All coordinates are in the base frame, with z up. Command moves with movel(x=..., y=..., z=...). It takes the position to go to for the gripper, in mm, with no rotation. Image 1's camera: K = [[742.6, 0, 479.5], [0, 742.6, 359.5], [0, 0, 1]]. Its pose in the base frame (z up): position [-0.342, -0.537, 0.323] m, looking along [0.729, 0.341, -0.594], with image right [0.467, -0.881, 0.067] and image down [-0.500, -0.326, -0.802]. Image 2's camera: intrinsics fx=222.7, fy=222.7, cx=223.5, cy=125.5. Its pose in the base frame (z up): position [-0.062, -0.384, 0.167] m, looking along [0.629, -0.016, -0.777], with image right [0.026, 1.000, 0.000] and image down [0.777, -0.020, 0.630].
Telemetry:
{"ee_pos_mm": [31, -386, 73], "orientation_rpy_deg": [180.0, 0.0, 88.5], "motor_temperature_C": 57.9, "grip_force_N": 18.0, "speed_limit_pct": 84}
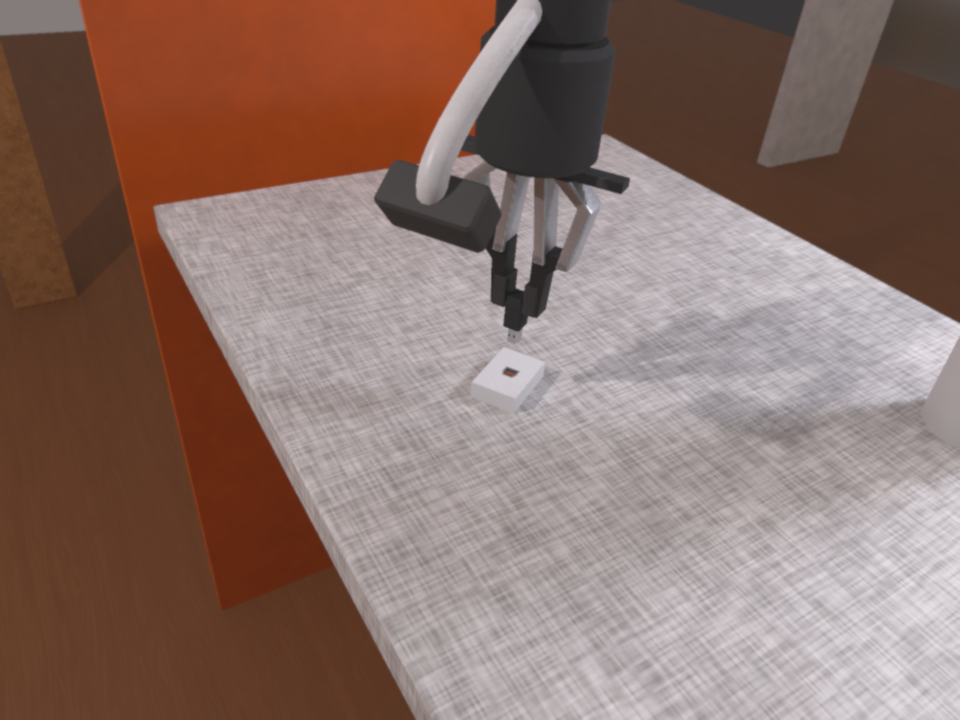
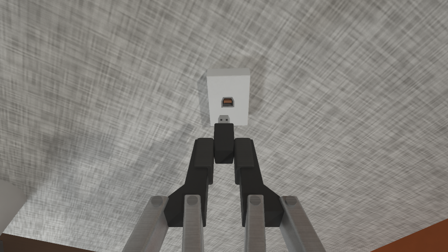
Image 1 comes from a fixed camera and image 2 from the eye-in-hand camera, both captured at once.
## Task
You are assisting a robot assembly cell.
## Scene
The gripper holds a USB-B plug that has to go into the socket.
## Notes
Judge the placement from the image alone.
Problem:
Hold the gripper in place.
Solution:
movel(x=31, y=-386, z=73)
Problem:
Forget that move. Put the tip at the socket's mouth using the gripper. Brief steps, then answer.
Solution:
Now at [31, -386, 73]
Move by [8, 3, -33]
x: 31 + 8 = 39
y: -386 + 3 = -383
z: 73 - 33 = 40
Final answer: movel(x=39, y=-383, z=40)
